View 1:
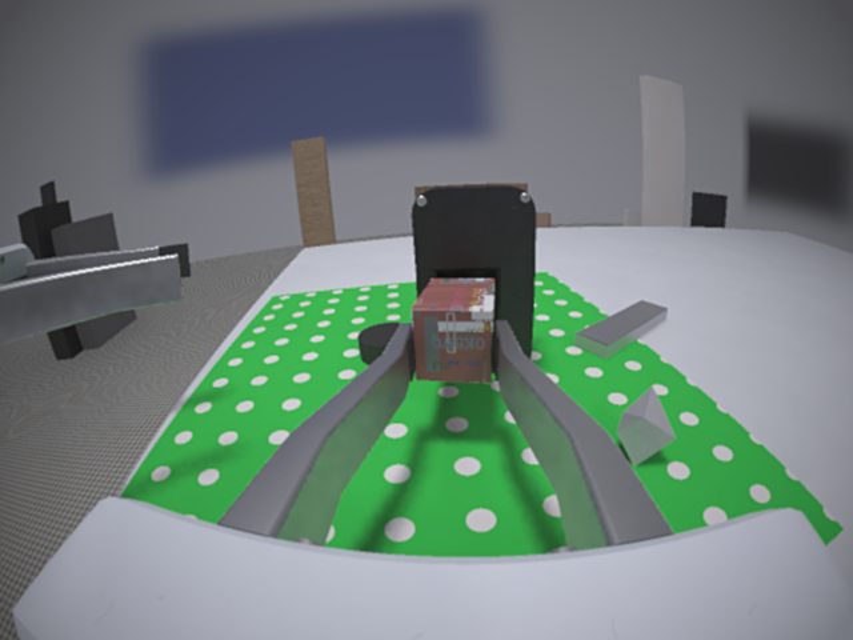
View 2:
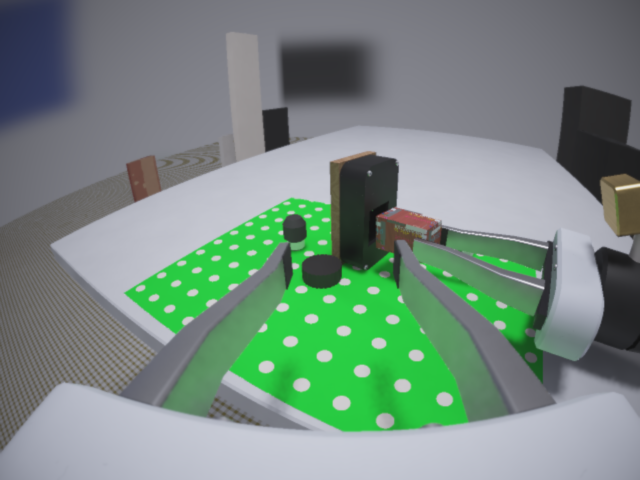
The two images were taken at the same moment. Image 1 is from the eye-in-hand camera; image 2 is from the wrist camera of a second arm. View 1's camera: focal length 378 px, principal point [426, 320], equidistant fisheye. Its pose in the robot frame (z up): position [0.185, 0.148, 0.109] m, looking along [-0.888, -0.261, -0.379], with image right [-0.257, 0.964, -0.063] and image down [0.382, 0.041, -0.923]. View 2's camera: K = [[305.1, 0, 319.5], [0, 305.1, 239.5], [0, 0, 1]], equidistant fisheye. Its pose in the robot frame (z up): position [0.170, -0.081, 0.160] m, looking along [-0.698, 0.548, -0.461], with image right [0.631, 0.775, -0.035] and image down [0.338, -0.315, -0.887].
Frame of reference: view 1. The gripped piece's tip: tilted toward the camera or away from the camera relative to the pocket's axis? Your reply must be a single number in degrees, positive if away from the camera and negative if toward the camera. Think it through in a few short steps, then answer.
If it were straight, the gripped piece would be seen about 21° from end-on
It's seen about 18° from end-on
Its rear end leans 21 - 18 = 3° toward the camera, so its tip points away from the camera
Answer: 3

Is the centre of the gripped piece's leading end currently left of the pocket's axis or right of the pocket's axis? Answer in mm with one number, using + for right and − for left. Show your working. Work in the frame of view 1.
Tip at [463, 307], pocket at [467, 300]
Gap along the axis ≈ 8.2 mm
Pushed straight in, it lands at [463, 302]
Its miss has a component of 3.7 px left
Scale that way ≈ 1.96 px/mm
Offset = 3.7 / 1.96 = 1.9 mm
Answer: -1.9

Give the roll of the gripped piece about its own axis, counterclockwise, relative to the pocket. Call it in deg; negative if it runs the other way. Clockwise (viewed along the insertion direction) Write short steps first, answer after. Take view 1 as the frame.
Across its tip, its midline runs from [435, 307] to [492, 308]
Matched to the pocket, that would run from [435, 307] to [492, 307]
So it's rolled about 1° clockwise
Answer: -1

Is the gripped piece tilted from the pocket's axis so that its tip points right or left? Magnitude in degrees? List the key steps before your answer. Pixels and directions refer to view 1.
Tip at [463, 307]
30 mm back along its center line: [457, 329]
If it were straight, that would be at [464, 333]
The difference has a component of 6.5 px left
At about 2.4 px/mm, that's 6.5 / 2.4 = 2.7 mm
Its rear end leans asin(2.7 / 30) = 5° that way, so its tip points right
Answer: right, 5°

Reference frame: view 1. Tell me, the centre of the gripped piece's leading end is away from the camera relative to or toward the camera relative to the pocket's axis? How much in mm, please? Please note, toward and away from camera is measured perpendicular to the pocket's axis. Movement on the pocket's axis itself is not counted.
away, 0.6 mm

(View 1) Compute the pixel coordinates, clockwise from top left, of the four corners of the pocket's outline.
[435, 273], [496, 271], [496, 327], [439, 328]

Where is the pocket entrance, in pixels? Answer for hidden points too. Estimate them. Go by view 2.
[378, 223]

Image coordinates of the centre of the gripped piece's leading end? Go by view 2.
[385, 226]

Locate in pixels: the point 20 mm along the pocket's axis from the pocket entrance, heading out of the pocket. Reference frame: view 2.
[398, 228]

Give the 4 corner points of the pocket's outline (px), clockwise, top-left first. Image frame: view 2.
[370, 212], [387, 203], [386, 232], [369, 244]

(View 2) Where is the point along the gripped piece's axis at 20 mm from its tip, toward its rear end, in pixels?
[404, 232]

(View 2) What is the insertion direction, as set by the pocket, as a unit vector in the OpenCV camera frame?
[-0.76, -0.28, 0.59]

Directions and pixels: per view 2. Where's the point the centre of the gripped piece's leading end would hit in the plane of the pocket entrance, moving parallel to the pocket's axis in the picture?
[377, 224]
